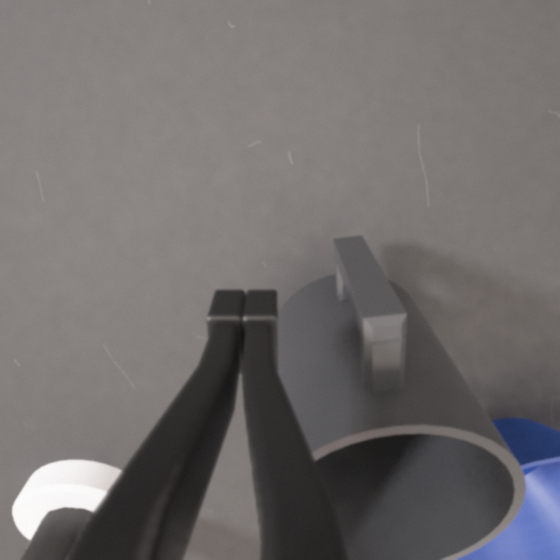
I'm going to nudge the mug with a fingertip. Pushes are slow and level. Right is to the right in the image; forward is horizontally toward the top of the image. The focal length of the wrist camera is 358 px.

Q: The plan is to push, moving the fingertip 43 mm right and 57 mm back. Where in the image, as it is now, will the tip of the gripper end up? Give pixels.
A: (371, 444)

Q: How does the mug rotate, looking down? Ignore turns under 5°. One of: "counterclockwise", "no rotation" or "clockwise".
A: no rotation
